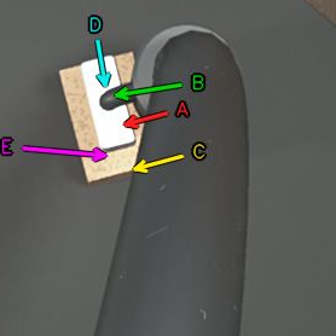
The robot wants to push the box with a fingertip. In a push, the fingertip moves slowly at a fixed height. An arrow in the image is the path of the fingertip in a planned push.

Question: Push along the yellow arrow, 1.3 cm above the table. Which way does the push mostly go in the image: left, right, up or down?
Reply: left

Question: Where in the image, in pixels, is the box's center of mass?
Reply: (109, 122)

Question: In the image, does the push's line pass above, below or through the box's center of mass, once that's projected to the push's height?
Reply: Below it

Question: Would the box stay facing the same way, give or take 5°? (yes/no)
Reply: no
